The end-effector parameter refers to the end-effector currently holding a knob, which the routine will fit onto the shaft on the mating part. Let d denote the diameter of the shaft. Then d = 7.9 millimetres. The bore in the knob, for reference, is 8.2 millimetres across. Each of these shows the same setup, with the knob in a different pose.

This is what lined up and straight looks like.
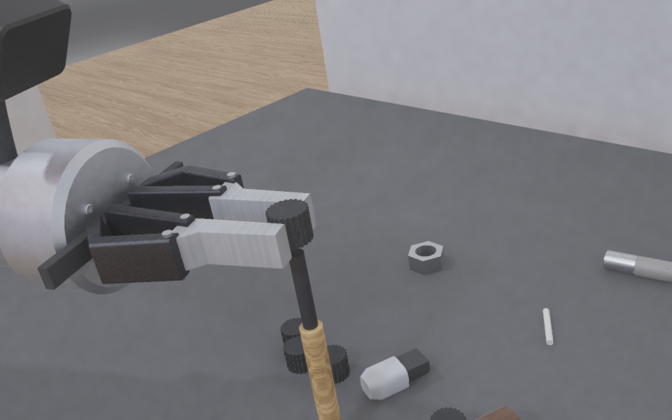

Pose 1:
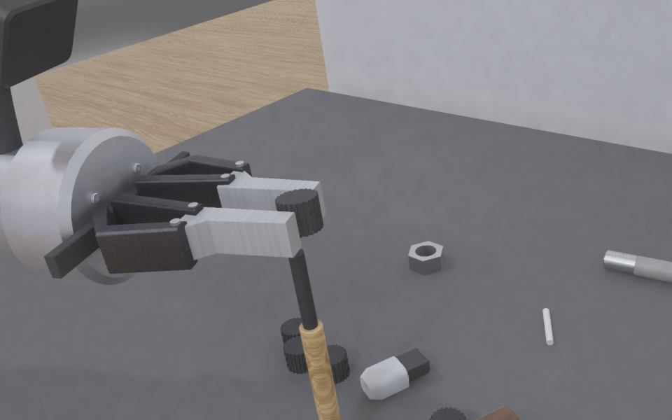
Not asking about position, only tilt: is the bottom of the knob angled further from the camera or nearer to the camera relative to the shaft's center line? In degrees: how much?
6.3 degrees nearer
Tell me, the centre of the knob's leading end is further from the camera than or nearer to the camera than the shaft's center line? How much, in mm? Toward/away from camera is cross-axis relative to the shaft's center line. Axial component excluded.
2.8 mm nearer

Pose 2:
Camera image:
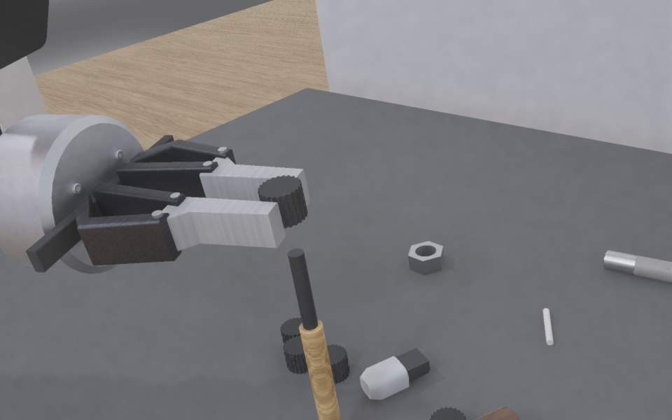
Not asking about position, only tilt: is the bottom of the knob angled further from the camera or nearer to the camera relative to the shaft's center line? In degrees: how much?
3.6 degrees further
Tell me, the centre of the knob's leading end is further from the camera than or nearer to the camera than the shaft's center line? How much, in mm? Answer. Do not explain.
1.2 mm nearer
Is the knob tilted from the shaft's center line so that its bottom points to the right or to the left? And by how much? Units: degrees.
1.4 degrees right

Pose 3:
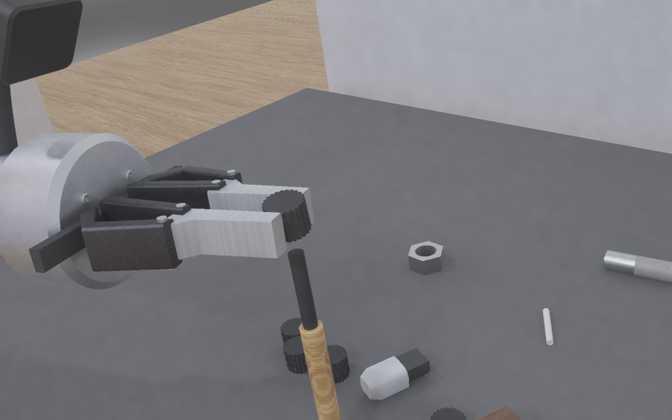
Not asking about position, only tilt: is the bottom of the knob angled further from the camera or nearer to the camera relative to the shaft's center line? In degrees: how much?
5.8 degrees further
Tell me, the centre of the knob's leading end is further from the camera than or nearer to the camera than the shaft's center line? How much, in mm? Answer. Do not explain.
0.1 mm further
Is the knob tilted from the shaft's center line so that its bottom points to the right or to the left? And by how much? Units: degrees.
2.8 degrees right

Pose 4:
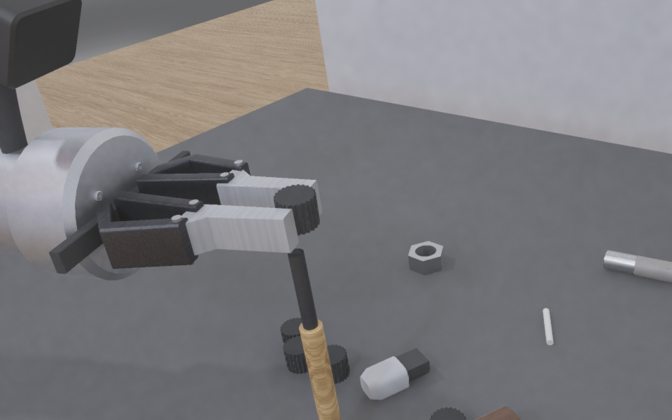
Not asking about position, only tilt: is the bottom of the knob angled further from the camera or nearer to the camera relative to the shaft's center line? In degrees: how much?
3.8 degrees further
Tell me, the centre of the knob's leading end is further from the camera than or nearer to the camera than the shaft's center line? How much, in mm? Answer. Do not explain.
7.6 mm further
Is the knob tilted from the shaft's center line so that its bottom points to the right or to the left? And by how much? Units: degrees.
1.3 degrees left
